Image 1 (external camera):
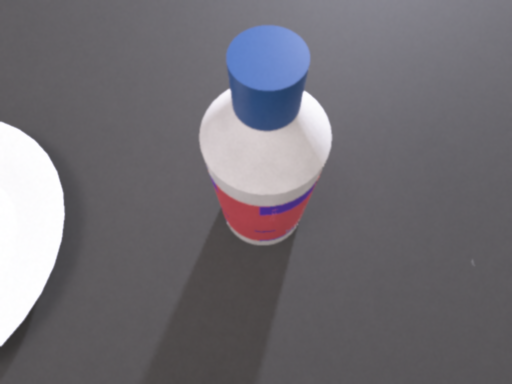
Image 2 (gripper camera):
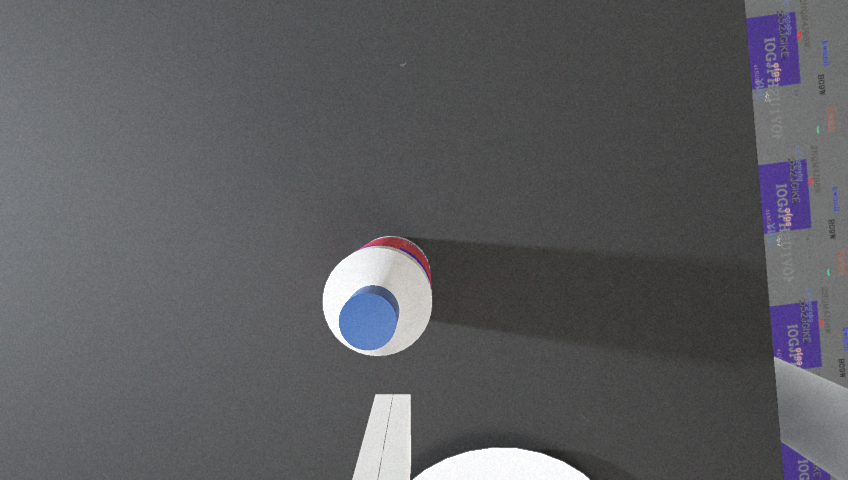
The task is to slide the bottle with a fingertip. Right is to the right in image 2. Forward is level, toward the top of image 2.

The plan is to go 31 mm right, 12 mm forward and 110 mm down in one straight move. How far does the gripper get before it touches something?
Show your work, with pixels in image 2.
Path of the gripper's tip: (393, 427) to (469, 310)
Height above the table: 252 mm to 142 mm
Nothing is in the way.
Answer: All the way
